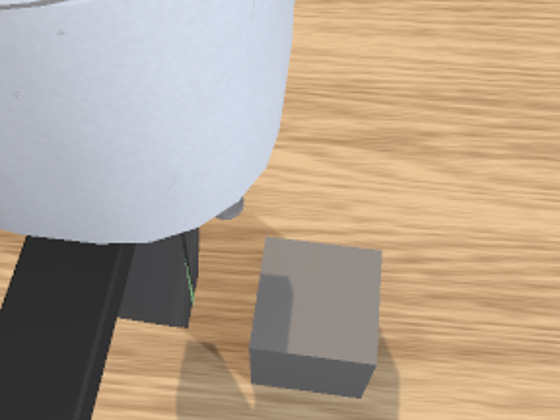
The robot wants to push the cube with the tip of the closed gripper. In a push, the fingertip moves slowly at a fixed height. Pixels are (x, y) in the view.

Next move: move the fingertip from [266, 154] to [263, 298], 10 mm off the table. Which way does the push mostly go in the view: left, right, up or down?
down

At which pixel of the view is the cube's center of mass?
[314, 319]

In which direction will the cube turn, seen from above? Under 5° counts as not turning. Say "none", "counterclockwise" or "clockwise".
counterclockwise
